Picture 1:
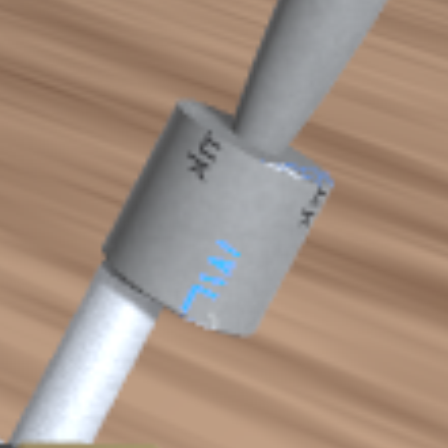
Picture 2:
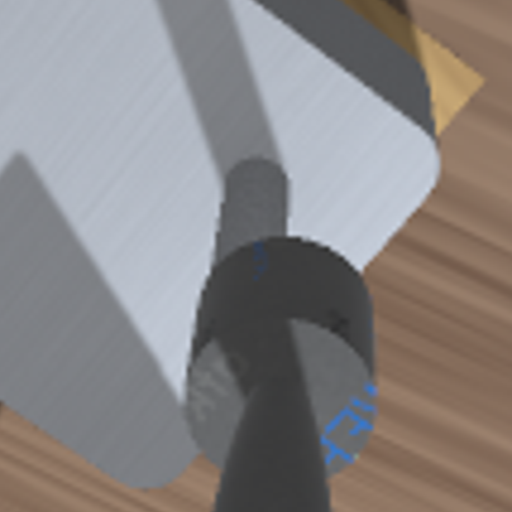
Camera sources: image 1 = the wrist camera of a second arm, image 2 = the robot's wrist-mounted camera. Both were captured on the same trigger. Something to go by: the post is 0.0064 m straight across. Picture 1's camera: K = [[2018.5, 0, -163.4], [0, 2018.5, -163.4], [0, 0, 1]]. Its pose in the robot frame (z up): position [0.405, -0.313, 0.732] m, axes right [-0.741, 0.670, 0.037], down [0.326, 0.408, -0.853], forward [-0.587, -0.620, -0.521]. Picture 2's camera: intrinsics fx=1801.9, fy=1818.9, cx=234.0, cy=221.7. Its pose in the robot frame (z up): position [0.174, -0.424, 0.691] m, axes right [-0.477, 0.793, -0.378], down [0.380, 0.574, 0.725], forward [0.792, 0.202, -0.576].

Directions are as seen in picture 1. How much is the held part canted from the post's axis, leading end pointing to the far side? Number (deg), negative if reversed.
1
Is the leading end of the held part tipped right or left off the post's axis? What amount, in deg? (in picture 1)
0 deg
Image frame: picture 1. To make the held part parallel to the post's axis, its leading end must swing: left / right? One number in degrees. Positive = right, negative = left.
0
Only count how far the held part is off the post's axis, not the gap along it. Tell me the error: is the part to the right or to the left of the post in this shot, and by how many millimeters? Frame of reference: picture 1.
To the right, 4 millimeters
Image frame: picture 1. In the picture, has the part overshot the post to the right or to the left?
It has overshot to the right.
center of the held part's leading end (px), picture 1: [176, 290]
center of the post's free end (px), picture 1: [134, 280]
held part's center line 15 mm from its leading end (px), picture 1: [256, 139]
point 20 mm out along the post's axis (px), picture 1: [240, 78]
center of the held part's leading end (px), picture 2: [285, 316]
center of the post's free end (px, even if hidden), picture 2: [244, 302]
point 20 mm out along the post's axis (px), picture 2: [230, 422]
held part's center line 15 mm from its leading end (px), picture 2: [279, 406]
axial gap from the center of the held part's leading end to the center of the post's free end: 1 mm
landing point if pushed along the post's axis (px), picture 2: [285, 310]
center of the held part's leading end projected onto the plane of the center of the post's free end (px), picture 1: [171, 300]
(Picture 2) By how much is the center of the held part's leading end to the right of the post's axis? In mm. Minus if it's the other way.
4
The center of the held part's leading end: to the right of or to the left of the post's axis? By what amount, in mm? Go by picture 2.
4 mm right
